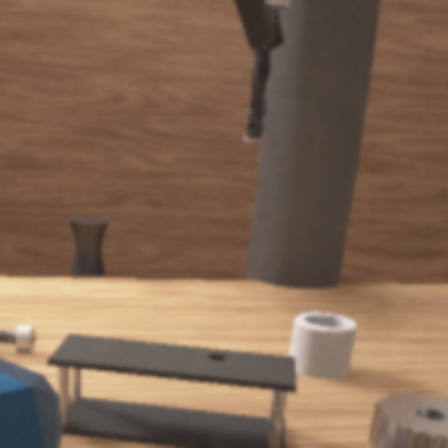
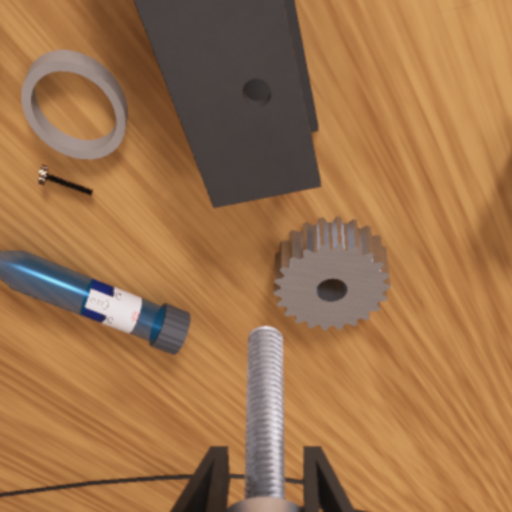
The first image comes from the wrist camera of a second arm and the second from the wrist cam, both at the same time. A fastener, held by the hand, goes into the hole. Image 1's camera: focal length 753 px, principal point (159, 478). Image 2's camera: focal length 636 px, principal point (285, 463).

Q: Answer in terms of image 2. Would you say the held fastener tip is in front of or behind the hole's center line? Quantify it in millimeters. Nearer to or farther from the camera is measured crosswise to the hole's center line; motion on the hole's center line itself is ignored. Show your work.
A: Image 2: leading end at (265, 337), hole at (256, 93)
Image 1: leading end at (253, 140), hole at (217, 357)
Let g be the gap along the axis, d the offset away from image 2's camera, and s the offset to the right in image 2
s ≈ 4.0 mm
In image 2 it looks 47.0 mm out along the axis: 0.49 g + 0.87 d - 0.02 s = 47.0
In image 1 it looks 84.4 mm out along the axis: 0.95 g - 0.1 d + 0.31 s = 84.4
Solving: g = 88.0 mm, d = 4.5 mm
Answer: Behind, 4.5 mm
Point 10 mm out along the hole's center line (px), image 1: (219, 335)
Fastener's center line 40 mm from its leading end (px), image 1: (266, 21)
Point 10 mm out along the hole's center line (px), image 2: (256, 113)
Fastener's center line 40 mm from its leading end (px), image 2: (264, 495)
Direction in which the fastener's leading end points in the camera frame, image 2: [-0.01, -0.86, 0.52]
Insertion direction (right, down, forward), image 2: [0.00, -0.86, 0.50]
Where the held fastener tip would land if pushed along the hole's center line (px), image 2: (270, 107)
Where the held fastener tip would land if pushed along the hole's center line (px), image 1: (228, 356)
